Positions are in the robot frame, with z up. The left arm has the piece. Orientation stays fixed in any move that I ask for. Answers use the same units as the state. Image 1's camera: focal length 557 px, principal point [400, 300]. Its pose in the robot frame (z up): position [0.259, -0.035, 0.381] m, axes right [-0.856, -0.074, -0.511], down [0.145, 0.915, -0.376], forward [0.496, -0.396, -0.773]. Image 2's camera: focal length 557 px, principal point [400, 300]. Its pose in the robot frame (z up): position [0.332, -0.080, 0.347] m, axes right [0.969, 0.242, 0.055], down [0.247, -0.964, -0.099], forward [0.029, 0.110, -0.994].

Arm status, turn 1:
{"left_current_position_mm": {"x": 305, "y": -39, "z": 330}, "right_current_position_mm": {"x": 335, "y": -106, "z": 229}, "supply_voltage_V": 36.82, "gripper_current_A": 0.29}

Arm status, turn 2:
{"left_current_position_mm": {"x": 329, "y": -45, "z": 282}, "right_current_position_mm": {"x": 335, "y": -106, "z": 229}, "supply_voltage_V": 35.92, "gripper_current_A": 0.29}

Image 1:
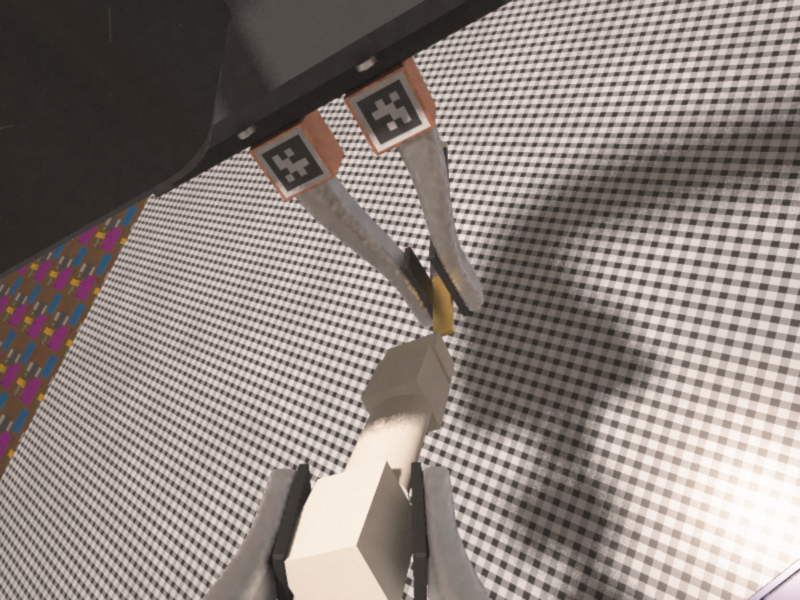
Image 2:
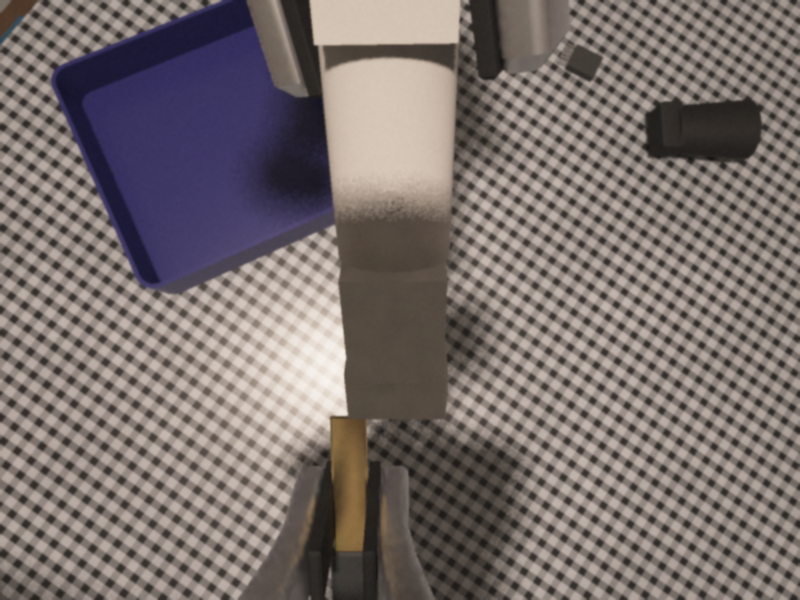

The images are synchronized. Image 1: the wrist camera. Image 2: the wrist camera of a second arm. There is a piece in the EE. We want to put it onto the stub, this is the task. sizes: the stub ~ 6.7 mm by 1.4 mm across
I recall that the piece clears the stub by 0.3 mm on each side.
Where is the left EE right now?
{"x": 329, "y": -45, "z": 282}
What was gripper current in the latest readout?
0.29 A
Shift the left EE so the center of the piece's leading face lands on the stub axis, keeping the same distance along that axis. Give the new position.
{"x": 320, "y": -48, "z": 284}
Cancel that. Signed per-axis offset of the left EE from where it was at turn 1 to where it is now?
{"x": 24, "y": -6, "z": -48}
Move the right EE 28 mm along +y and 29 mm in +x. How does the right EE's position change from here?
{"x": 29, "y": 28, "z": 0}
